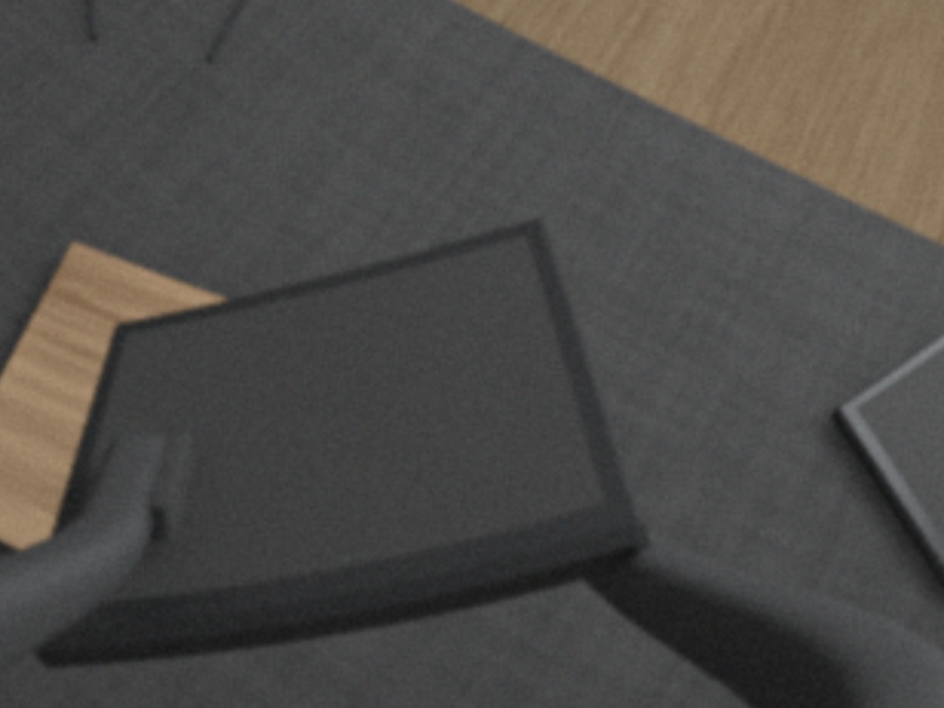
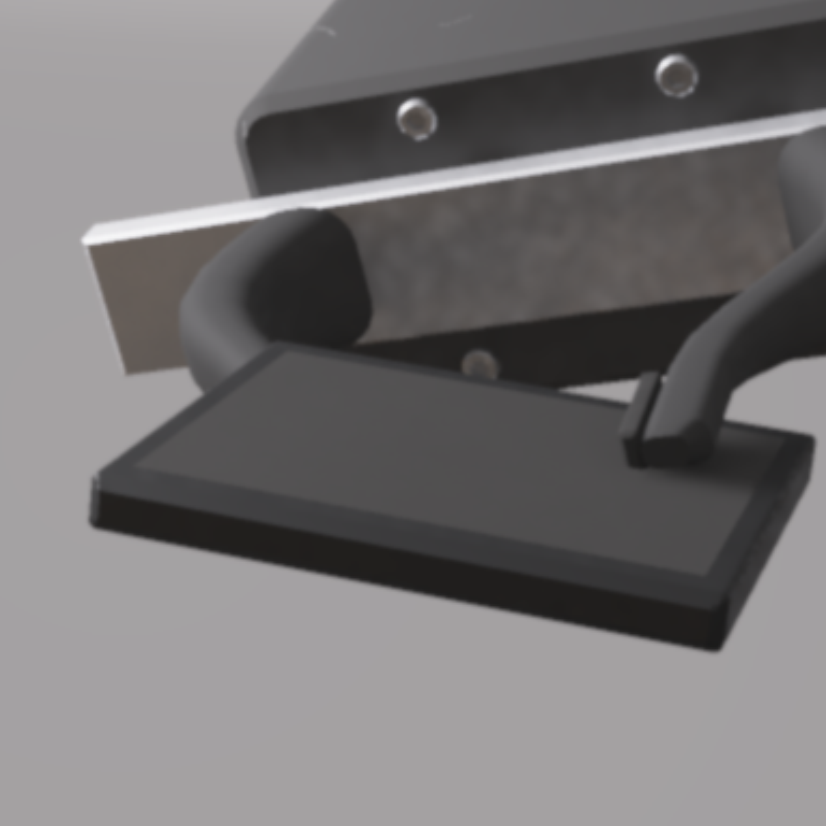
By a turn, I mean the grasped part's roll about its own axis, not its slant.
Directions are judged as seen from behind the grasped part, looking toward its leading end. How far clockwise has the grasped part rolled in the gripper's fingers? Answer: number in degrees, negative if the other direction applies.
-17
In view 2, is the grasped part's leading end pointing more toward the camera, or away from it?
toward
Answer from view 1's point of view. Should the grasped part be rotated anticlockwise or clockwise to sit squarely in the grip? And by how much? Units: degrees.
clockwise, 17°
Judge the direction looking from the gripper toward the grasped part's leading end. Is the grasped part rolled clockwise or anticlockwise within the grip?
anticlockwise
